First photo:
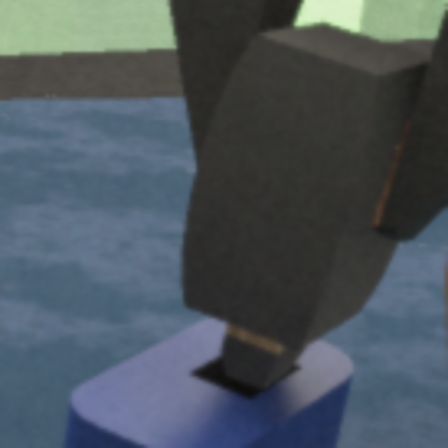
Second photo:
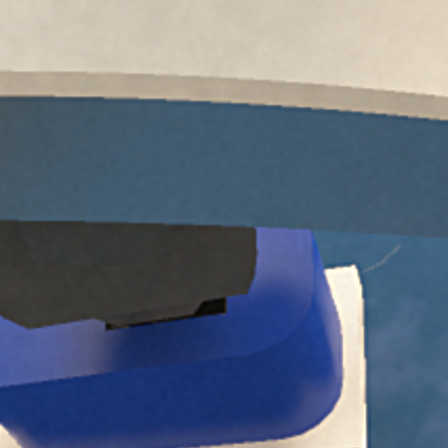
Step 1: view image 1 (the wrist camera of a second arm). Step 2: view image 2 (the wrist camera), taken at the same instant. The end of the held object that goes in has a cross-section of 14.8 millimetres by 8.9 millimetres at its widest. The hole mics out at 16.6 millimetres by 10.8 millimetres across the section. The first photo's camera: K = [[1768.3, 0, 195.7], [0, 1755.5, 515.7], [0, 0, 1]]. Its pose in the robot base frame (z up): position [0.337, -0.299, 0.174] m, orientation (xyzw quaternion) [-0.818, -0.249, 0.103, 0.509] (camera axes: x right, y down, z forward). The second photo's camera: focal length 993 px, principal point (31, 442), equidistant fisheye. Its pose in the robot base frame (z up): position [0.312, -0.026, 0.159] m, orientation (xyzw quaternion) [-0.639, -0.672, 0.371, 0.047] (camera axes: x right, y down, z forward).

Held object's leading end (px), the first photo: (256, 374)

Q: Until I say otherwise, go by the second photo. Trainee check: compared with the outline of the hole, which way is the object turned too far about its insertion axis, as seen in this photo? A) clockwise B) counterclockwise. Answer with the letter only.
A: B

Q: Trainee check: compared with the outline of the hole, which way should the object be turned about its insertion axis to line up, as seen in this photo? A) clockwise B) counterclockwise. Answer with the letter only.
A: A
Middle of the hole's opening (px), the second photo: (167, 288)
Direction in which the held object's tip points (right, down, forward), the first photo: [-0.24, 0.87, 0.42]
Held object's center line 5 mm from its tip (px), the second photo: (145, 279)
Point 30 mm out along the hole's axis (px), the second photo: (82, 135)
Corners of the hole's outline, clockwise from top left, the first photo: (190, 374), (243, 344), (299, 367), (249, 398)
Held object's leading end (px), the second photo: (154, 301)

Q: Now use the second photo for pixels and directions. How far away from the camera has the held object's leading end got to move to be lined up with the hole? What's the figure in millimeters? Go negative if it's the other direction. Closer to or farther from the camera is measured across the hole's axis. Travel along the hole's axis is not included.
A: 2

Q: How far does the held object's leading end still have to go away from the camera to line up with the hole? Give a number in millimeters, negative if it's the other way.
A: 2

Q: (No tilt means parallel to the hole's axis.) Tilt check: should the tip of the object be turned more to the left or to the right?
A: right

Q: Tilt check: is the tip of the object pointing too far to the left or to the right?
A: left
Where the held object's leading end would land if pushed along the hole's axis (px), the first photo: (255, 378)

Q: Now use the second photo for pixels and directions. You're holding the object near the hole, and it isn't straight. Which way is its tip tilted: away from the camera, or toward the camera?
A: away

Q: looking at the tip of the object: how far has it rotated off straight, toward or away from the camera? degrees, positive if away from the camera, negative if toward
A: +4°
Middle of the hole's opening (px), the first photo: (246, 370)
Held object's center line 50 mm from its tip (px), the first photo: (344, 65)
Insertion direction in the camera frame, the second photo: [0.43, 0.48, 0.77]
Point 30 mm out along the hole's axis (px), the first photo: (281, 193)
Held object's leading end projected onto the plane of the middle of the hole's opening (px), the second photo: (156, 304)
